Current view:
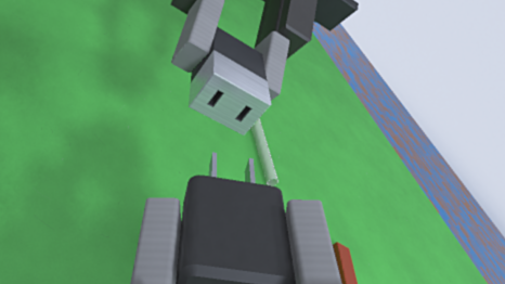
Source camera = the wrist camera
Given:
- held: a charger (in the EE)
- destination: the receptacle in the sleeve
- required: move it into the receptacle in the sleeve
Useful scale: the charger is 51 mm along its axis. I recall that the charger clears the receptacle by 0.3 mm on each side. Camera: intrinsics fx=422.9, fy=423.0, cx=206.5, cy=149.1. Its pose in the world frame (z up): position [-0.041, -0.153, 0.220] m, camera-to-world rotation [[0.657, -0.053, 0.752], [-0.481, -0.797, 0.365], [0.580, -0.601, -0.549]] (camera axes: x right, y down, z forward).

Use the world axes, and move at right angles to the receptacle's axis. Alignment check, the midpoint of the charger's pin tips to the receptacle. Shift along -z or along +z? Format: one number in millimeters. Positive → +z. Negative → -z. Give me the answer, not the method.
6
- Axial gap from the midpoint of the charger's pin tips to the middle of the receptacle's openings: 23 mm
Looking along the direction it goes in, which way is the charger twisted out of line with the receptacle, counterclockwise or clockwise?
It's twisted 21° counterclockwise out of line.
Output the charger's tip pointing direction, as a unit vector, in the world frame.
[0.63, 0.78, -0.02]
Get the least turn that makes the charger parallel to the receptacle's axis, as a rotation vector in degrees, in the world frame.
[0, 0, 1]
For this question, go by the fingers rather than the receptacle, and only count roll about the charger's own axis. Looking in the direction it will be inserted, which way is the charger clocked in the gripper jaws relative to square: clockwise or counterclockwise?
Clockwise
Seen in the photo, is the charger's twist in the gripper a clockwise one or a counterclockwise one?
It's a clockwise twist.
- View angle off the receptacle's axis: 35°
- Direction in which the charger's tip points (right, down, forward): [0.03, -0.64, 0.77]
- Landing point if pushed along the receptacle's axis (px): [229, 121]
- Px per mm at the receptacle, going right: 2.7
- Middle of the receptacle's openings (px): [229, 106]
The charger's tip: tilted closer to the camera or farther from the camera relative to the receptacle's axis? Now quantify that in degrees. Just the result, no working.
1° farther
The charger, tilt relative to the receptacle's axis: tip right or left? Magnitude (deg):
0°
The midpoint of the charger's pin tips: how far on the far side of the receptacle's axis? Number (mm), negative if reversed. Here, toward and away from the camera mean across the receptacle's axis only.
7
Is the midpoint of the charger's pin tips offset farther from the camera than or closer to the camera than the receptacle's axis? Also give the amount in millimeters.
7 mm farther
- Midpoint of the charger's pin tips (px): [230, 161]
